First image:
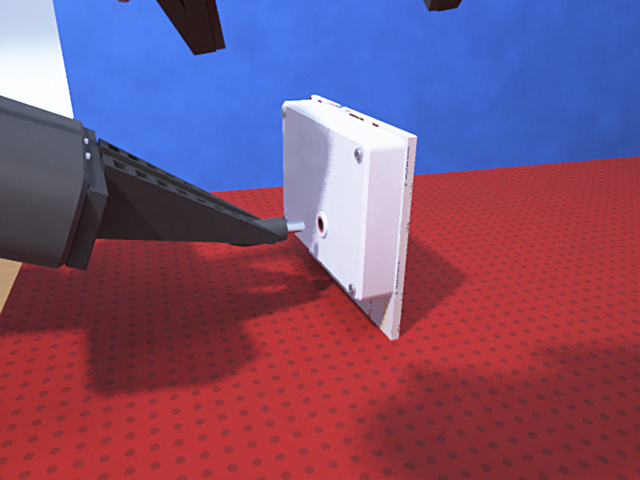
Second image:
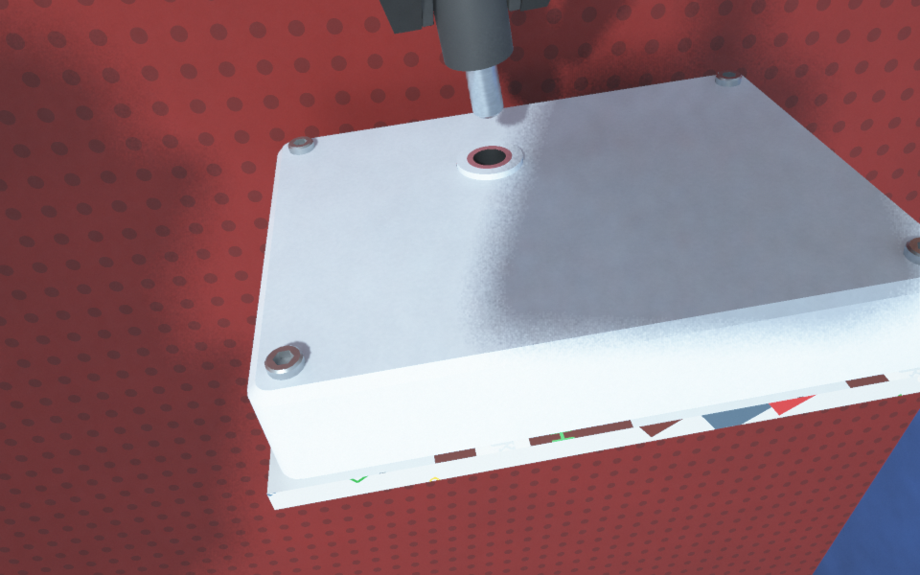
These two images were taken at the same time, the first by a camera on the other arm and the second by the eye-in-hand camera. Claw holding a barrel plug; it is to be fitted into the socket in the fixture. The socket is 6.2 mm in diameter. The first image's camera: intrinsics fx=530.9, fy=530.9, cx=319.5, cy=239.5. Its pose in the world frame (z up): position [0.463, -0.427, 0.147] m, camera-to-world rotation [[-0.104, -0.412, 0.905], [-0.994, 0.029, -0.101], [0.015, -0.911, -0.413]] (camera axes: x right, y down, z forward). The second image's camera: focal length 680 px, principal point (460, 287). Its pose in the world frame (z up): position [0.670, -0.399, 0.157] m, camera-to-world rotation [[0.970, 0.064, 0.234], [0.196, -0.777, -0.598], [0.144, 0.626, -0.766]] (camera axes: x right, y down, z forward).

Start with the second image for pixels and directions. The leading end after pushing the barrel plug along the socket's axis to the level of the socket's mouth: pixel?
(492, 157)

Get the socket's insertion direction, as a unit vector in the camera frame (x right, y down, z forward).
[0.10, 0.76, 0.64]

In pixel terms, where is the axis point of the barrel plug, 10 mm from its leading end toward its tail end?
(479, 59)

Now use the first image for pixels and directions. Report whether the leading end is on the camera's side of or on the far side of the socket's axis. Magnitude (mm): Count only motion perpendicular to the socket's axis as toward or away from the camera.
0.2 mm to the far side

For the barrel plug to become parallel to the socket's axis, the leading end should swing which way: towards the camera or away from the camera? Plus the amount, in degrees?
6.1° towards

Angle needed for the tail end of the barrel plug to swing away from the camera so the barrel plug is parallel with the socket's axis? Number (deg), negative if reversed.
6.1

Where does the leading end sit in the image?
(303, 225)

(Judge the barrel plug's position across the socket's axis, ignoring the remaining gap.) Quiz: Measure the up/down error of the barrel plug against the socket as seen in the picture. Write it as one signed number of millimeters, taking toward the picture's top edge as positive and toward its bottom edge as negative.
+0.6 mm

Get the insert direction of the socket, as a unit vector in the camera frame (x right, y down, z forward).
[0.92, -0.15, 0.36]

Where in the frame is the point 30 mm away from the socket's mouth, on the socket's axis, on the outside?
(262, 233)

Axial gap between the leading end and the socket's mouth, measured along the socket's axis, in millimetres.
9.0 mm

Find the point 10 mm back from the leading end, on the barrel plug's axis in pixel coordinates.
(284, 228)

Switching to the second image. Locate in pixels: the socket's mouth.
(489, 157)

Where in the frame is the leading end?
(488, 113)

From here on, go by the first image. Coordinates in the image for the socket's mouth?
(320, 224)

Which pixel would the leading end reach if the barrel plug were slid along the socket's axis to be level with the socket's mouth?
(320, 223)

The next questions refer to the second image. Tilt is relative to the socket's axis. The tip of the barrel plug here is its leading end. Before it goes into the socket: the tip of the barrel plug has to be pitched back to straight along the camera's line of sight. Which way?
Toward the lens
